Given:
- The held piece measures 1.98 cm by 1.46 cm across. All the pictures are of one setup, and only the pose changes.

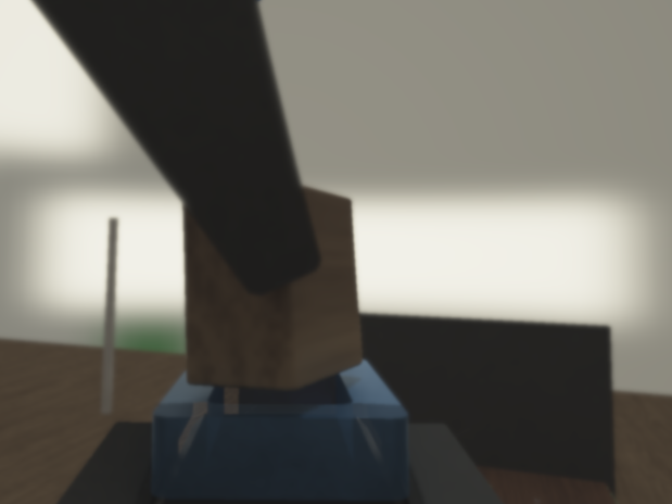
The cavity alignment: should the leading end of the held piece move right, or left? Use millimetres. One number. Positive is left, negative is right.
0.1
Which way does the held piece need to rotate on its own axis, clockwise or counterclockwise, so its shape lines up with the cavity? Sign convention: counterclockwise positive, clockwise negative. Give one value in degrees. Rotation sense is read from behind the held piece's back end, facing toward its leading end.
29
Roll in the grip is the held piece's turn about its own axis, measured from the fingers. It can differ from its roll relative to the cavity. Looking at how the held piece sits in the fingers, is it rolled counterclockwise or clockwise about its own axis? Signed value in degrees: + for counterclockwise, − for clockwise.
-29
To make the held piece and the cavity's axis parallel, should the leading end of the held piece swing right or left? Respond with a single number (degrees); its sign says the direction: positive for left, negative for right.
3
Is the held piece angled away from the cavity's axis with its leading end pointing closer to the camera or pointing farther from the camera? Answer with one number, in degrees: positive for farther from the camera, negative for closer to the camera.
-3
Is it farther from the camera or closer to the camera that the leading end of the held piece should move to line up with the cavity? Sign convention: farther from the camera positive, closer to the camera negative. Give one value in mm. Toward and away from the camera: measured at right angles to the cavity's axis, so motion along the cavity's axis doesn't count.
2.2
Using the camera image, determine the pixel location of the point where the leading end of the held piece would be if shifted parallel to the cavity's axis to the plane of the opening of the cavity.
(280, 385)
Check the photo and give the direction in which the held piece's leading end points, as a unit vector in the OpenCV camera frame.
[0.05, 0.99, -0.13]
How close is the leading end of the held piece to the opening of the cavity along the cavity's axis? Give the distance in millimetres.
1.4 mm

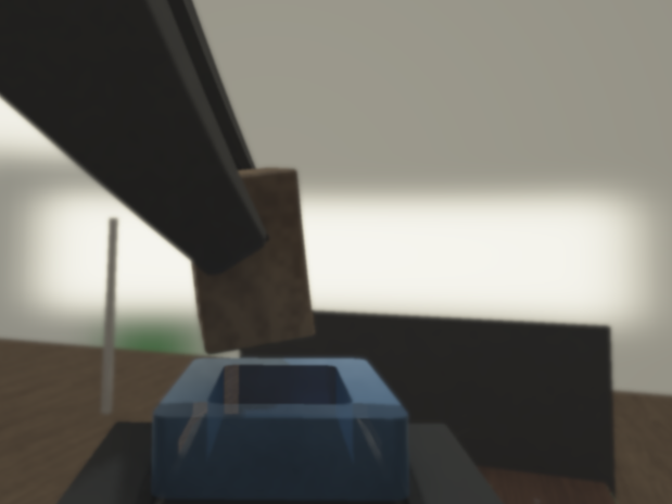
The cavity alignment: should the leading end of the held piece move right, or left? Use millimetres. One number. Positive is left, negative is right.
-4.0
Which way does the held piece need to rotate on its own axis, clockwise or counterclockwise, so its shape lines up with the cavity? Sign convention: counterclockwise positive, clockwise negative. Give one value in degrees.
-11
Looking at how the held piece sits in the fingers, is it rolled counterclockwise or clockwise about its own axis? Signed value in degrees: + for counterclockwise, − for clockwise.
12
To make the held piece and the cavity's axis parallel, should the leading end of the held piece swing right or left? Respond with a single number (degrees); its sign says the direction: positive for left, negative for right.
7
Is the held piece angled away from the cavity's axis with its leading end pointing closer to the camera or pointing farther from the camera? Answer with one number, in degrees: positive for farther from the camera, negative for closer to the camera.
10
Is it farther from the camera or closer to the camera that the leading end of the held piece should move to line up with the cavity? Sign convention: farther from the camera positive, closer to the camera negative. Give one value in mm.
-10.0
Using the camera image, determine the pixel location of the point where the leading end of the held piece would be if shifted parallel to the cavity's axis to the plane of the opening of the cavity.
(250, 365)
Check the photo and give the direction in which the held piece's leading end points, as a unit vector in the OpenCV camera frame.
[0.11, 0.99, 0.10]
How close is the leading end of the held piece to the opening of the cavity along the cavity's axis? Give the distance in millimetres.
5.8 mm
